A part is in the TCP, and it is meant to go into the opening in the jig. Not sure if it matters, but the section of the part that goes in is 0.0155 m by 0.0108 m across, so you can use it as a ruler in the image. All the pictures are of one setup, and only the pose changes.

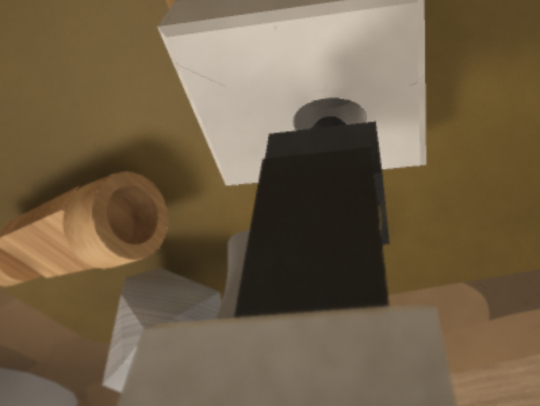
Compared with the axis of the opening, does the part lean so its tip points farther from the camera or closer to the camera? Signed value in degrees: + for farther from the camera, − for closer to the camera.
0
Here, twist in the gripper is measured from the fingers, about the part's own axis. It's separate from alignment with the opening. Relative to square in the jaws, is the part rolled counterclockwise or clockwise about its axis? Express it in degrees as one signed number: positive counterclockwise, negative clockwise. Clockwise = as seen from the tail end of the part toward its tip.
0
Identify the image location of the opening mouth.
(329, 120)

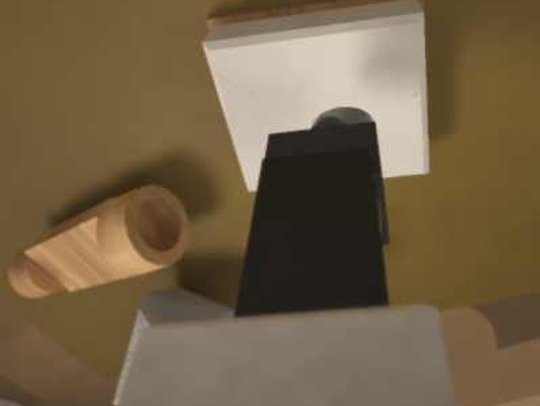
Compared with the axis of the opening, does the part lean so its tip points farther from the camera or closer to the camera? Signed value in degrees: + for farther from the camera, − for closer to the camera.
-8
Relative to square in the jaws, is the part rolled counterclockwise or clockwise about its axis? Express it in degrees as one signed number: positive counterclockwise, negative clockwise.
0
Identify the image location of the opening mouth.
(343, 127)

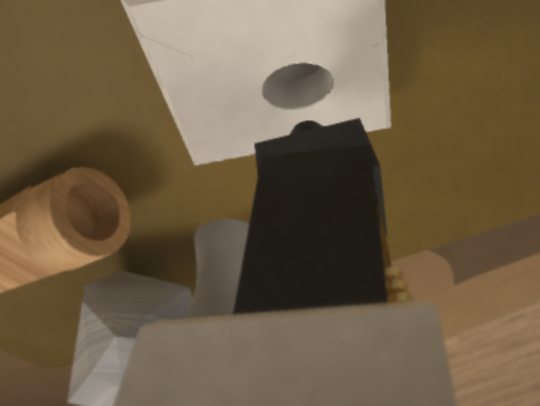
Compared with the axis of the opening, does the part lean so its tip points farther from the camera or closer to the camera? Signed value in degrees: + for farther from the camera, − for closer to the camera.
0
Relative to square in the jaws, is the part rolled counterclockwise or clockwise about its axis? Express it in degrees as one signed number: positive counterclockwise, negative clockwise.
0
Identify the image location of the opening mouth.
(298, 87)

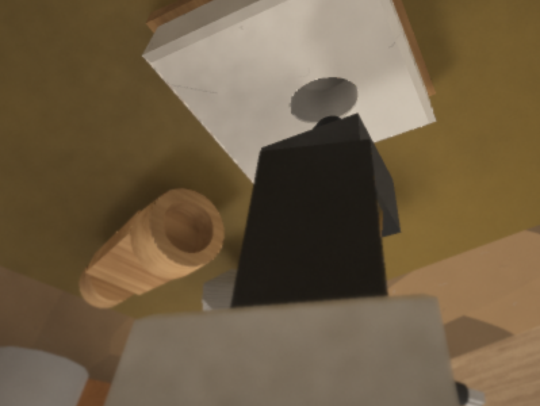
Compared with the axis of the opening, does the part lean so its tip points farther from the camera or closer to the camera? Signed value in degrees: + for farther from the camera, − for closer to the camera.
+2
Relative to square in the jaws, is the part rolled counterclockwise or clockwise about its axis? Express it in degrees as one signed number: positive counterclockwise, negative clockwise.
+16
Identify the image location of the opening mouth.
(324, 101)
